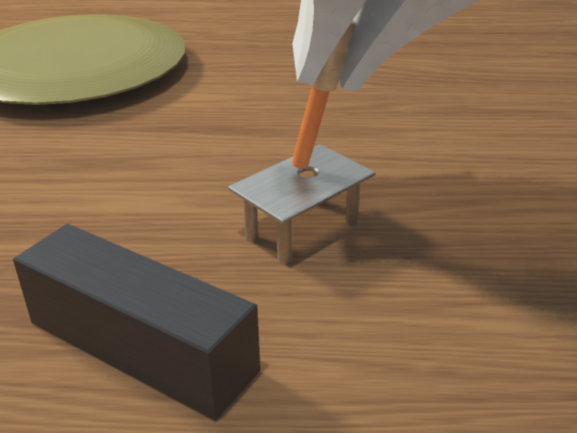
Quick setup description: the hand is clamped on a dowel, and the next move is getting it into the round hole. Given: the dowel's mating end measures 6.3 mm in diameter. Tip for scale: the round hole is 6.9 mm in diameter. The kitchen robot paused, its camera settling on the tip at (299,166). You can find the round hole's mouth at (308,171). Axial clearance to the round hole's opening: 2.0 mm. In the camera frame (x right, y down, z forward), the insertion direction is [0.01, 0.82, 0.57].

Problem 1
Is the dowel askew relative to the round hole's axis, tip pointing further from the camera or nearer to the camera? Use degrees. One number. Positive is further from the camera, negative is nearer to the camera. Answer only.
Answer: -3
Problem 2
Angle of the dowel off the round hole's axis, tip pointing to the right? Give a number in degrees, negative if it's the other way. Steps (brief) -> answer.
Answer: Tip at (299,166)
30 mm back along its center line: (320,91)
If it were straight, that would be at (299,90)
The difference has a component of 21.1 px to the right
At about 2.91 px/mm, that's 21.1 / 2.91 = 7.3 mm
Its tail end leans asin(7.3 / 30) = 14° that way, so its tip points to the left
Answer: -14
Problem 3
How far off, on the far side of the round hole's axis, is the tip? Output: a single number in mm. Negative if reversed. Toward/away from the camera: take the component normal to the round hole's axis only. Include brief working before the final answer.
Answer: Tip at (299,166), round hole at (308,171)
Gap along the axis ≈ 2.0 mm
Pushed straight in, it lands at (299,170)
Its miss has a component of 1.1 px further from the camera
Scale that way ≈ 1.41 px/mm
Offset = 1.1 / 1.41 = 0.8 mm
Answer: 0.8
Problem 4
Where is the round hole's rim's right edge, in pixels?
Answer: (317,171)
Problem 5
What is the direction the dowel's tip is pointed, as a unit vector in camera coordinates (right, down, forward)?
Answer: [-0.24, 0.82, 0.52]
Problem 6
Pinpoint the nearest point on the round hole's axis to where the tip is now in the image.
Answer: (308,167)
